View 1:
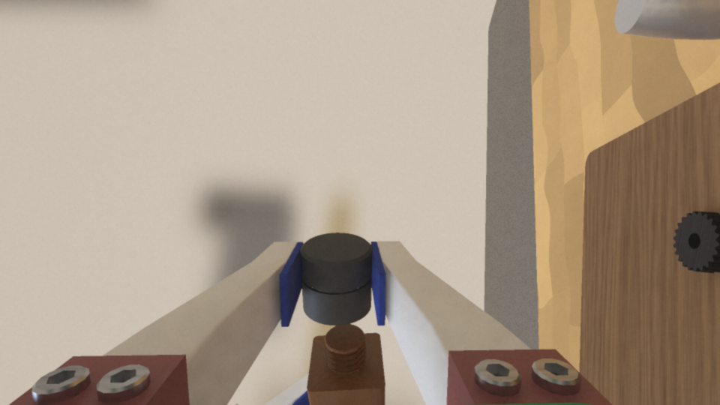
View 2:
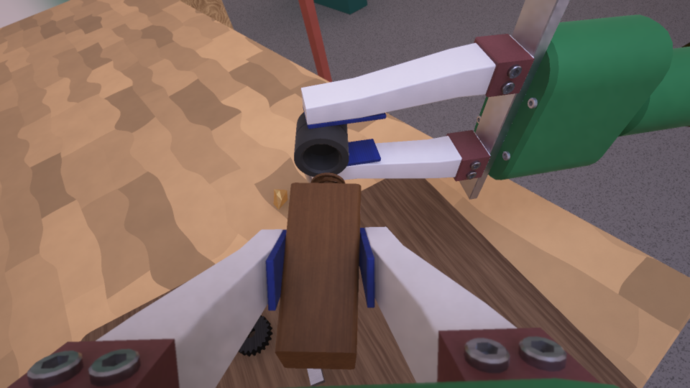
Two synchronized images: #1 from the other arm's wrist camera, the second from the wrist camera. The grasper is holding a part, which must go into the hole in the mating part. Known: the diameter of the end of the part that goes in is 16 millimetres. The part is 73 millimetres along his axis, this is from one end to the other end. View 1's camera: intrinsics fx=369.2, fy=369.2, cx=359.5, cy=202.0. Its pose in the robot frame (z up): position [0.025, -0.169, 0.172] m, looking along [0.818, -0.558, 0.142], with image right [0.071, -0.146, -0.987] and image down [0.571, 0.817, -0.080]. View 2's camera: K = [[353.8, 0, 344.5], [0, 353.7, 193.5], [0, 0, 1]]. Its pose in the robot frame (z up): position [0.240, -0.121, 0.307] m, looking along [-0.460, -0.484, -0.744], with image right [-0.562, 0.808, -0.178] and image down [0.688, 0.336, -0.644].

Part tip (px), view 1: (344, 336)
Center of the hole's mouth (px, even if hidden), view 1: (337, 304)
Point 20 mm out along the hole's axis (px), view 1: (338, 347)
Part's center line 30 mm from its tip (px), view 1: (349, 394)
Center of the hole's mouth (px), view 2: (321, 159)
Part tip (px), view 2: (328, 183)
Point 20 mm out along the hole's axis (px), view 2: (321, 192)
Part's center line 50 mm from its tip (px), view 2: (321, 291)
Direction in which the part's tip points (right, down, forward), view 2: [0.02, -0.80, 0.60]
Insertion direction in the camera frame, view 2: [-0.03, -0.77, 0.64]
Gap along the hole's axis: 1.2 cm
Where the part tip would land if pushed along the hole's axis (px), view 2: (328, 163)
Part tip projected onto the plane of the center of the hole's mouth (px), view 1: (344, 308)
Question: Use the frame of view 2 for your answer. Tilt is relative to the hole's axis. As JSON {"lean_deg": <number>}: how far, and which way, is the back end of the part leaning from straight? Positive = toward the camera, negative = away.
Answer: {"lean_deg": -3}
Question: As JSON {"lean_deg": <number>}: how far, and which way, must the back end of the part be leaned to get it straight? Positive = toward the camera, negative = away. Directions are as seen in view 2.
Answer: {"lean_deg": 3}
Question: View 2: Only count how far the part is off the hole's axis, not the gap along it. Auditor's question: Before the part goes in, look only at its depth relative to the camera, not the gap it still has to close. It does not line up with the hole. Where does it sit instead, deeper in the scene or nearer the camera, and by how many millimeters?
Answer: Deeper in the scene, 3 mm
